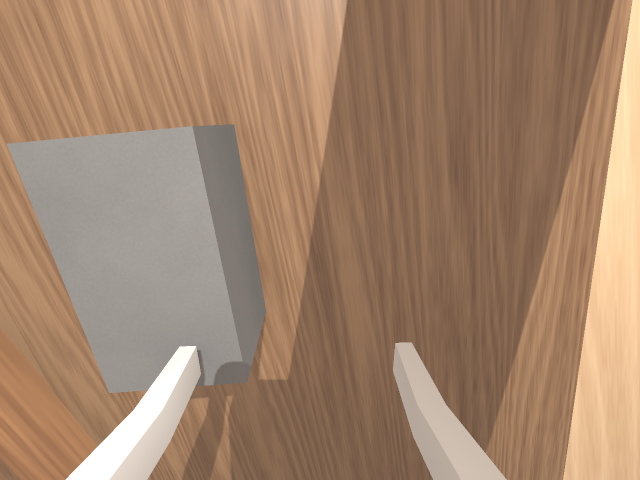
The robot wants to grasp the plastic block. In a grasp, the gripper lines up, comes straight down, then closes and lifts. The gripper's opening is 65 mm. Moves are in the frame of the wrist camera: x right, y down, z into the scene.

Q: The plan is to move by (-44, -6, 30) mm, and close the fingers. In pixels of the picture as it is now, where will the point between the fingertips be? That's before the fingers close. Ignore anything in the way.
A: (197, 319)

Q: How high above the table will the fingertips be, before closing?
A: 22 mm

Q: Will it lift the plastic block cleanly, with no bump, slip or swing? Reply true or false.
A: true

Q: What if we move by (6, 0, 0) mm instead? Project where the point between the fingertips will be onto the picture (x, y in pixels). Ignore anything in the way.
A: (314, 358)

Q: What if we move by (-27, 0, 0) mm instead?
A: (215, 358)

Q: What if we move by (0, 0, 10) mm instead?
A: (298, 349)

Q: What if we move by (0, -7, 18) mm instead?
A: (299, 323)
